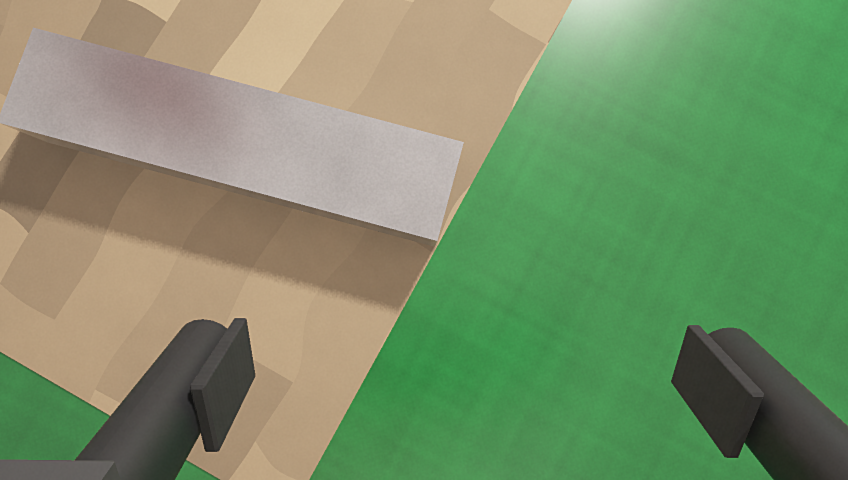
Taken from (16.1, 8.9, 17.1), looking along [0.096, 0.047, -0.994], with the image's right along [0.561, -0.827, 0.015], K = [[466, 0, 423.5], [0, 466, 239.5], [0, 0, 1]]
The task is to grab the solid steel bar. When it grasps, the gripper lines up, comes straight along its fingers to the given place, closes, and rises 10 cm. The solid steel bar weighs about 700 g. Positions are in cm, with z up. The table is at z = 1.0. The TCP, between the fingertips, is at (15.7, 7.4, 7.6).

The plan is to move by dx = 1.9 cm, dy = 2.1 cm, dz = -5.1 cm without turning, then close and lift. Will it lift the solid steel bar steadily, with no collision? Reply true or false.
false
